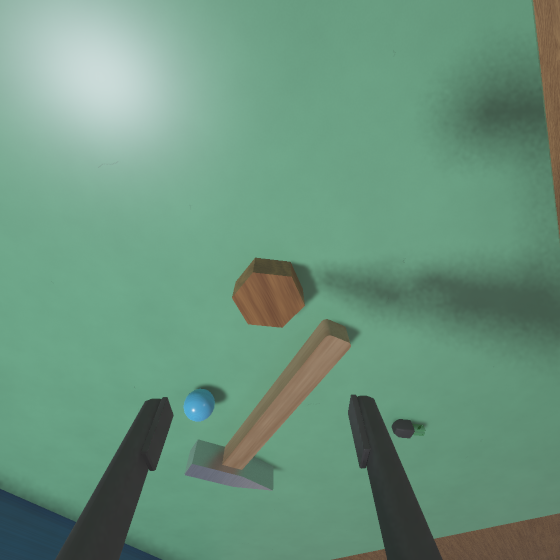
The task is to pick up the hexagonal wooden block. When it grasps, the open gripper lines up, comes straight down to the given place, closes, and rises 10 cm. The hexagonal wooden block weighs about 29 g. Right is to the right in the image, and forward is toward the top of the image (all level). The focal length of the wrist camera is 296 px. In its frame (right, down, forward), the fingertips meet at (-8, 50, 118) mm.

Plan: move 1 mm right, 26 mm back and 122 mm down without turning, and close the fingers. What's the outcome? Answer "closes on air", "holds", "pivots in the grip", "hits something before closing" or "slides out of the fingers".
holds
